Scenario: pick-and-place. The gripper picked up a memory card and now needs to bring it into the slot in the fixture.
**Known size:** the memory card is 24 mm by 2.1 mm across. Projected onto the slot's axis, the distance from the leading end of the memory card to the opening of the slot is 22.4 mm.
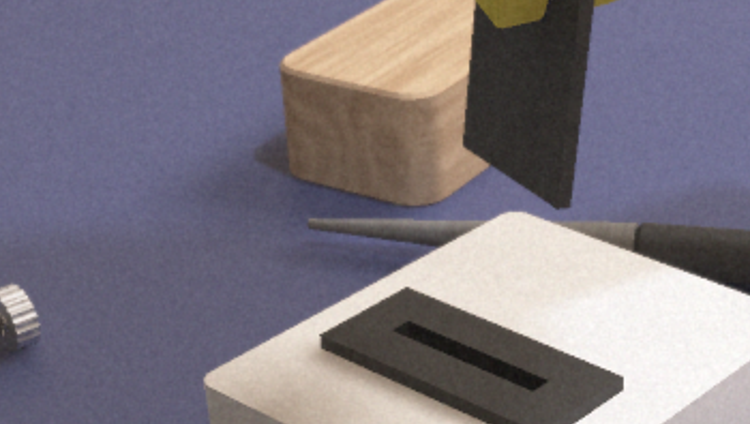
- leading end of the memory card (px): [514, 176]
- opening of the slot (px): [468, 355]
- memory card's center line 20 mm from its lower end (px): [529, 27]
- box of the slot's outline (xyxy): [391, 320, 549, 391]
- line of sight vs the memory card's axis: 70°
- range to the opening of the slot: 24.5 cm
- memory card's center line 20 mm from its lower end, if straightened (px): [510, 31]
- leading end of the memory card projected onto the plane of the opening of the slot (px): [518, 324]
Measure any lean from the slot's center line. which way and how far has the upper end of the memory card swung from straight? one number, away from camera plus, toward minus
+6°
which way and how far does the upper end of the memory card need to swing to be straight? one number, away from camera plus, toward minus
-6°
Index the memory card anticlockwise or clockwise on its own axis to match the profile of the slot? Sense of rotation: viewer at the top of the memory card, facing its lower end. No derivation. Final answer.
anticlockwise
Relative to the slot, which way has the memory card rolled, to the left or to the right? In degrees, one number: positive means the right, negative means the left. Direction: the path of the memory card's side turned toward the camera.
-18
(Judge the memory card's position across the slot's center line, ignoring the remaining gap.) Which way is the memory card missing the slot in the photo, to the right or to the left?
It's missing it to the right.
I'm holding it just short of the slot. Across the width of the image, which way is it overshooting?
To the right.
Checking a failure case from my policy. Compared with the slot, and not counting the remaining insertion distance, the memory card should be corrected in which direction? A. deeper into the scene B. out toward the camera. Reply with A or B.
B
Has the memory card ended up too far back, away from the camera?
Yes
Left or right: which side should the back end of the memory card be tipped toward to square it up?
Left
